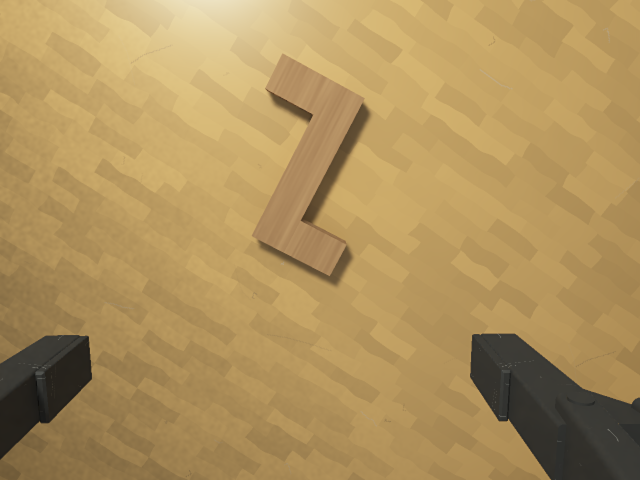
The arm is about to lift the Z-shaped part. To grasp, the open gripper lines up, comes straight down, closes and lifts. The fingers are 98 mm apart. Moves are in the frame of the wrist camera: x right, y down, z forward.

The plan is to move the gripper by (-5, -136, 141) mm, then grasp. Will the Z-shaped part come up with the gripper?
No.

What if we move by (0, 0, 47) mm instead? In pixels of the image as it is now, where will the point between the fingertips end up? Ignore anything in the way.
(290, 327)

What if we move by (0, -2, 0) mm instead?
(281, 346)
